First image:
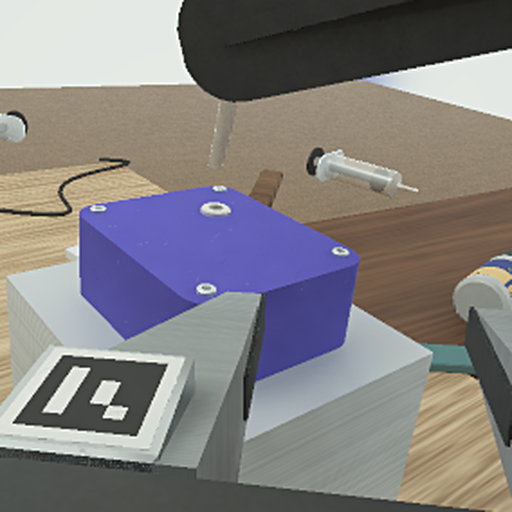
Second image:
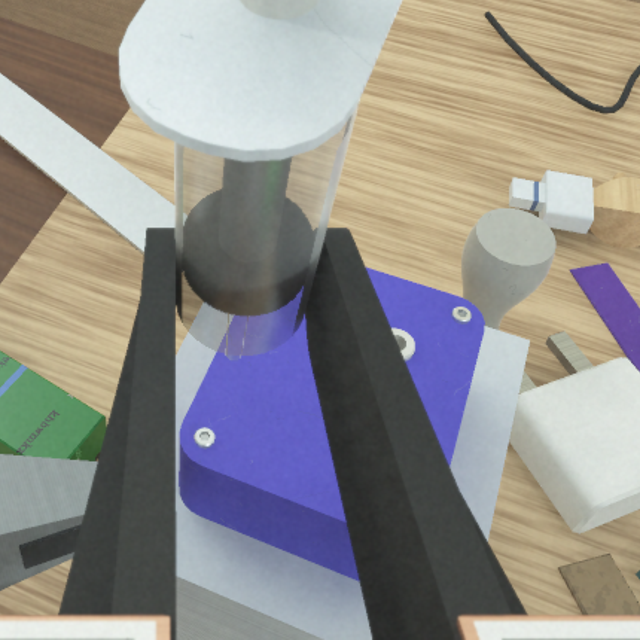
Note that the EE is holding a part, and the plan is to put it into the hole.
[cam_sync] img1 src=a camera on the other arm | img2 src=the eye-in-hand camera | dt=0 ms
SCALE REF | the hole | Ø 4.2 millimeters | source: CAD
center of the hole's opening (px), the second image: (396, 342)
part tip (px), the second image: (233, 353)
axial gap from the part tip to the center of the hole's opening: 24.6 mm
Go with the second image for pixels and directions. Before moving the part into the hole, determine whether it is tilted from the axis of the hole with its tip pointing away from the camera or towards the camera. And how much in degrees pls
7 deg away
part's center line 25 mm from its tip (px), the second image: (242, 279)
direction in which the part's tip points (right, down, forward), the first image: [-0.19, 0.88, 0.44]
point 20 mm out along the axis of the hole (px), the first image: (221, 137)
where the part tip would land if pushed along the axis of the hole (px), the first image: (206, 275)
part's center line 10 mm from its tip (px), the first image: (225, 118)
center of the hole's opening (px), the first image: (216, 207)
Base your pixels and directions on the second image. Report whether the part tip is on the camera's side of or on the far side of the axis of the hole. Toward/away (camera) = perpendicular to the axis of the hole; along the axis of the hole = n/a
camera's side
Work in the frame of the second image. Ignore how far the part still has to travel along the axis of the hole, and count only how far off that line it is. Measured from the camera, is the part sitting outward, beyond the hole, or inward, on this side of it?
Inward
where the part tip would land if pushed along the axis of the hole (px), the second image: (226, 423)
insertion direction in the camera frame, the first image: [-0.08, 0.92, 0.38]
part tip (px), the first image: (215, 166)
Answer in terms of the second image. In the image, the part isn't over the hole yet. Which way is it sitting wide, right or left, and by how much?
Left, 29.5 mm
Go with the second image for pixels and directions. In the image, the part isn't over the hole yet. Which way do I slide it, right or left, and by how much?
Right, 29.5 mm
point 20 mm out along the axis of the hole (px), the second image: (417, 283)
